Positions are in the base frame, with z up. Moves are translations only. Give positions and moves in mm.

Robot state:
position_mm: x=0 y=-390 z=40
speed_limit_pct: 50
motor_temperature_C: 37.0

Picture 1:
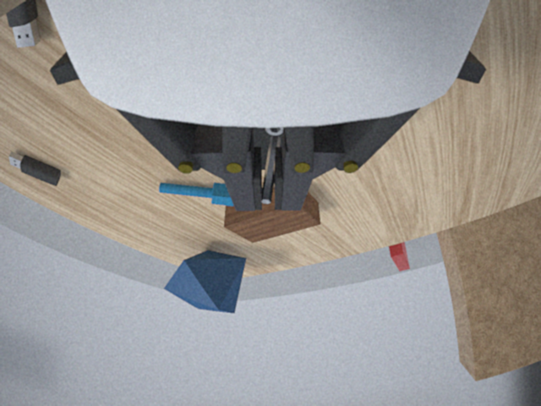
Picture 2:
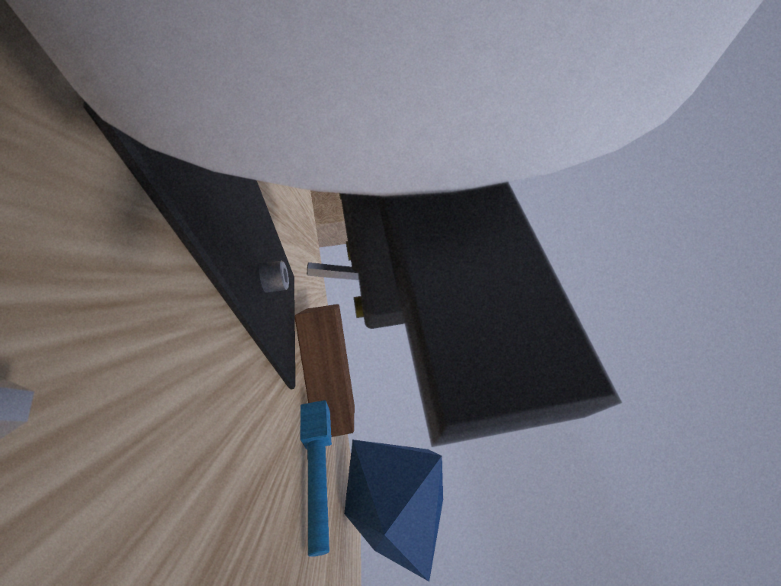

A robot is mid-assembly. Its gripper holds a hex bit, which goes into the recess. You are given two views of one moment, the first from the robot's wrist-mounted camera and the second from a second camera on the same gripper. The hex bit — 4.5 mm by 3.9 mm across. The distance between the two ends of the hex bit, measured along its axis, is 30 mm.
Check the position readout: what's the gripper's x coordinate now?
0 mm
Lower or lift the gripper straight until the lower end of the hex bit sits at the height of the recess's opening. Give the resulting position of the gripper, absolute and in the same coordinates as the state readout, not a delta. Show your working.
Now at x=0 y=-390 z=40
Move by x=0 y=0 z=-7
x: 0 + 0 = 0
y: -390 + 0 = -390
z: 40 - 7 = 33
=> x=0 y=-390 z=33
